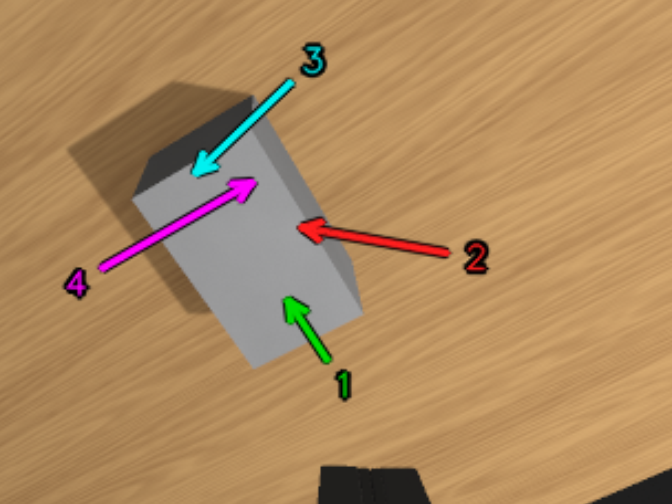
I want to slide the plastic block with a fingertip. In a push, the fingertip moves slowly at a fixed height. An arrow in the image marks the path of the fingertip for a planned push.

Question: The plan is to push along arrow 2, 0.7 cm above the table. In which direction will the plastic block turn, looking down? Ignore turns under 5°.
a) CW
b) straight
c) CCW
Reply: a
